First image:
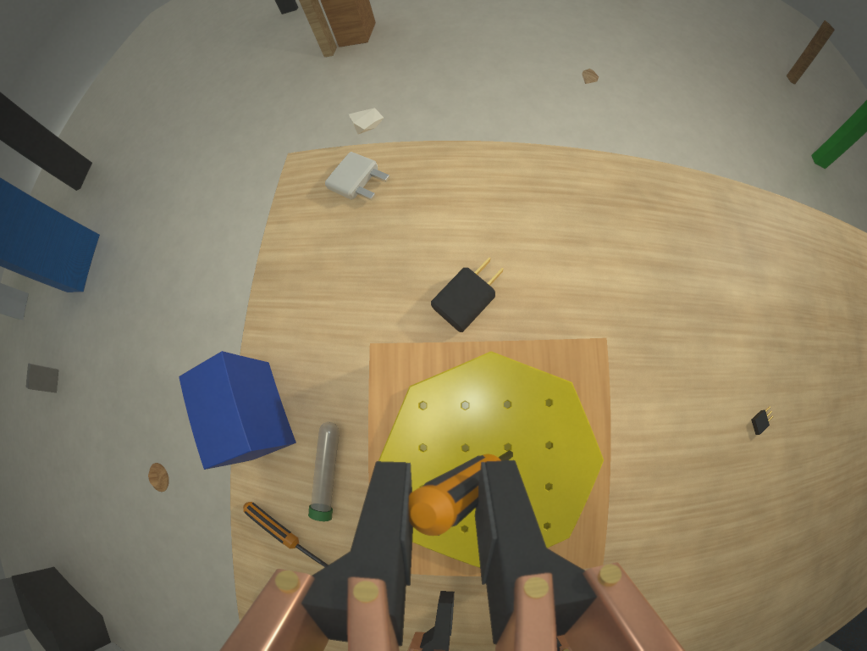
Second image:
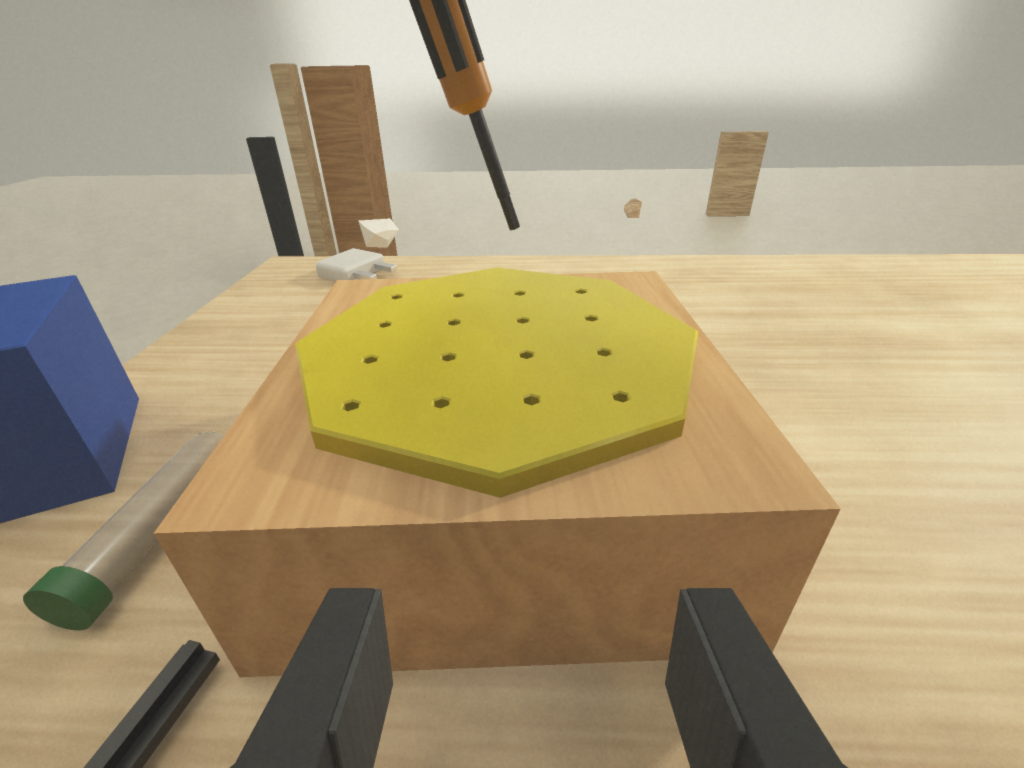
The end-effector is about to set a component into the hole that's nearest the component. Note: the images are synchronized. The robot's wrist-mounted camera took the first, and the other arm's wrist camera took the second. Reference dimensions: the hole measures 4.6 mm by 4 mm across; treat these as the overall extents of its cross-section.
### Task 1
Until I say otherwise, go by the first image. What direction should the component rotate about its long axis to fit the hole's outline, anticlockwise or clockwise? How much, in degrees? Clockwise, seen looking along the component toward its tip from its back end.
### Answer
Unclear from this view: somewhere between 28° clockwise and 6° anticlockwise. A closer look or another angle would help.

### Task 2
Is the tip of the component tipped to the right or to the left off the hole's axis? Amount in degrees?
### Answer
18° right

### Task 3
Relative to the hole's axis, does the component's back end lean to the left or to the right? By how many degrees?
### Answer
18° left

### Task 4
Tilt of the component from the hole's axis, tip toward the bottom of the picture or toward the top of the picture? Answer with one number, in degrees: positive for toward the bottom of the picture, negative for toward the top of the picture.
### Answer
-1

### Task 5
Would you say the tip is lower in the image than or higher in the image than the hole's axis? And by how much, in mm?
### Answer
1.0 mm higher

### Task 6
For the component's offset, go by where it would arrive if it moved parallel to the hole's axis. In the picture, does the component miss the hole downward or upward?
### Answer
It misses upward in the picture.
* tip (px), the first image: (509, 454)
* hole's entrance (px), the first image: (507, 447)
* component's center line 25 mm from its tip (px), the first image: (496, 464)
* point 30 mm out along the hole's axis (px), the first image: (513, 455)
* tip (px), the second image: (514, 228)
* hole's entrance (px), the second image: (522, 320)
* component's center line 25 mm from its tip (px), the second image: (486, 144)
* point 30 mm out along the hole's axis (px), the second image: (521, 231)
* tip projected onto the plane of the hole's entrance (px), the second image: (516, 319)
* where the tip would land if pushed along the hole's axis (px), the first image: (504, 446)

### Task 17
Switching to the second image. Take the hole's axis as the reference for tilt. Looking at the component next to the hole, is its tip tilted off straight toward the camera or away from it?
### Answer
Its tip is tilted off away from the camera.

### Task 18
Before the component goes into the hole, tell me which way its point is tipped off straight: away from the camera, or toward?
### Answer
Away

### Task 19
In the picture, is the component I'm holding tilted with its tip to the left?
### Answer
No

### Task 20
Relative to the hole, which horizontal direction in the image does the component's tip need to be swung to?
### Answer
Left
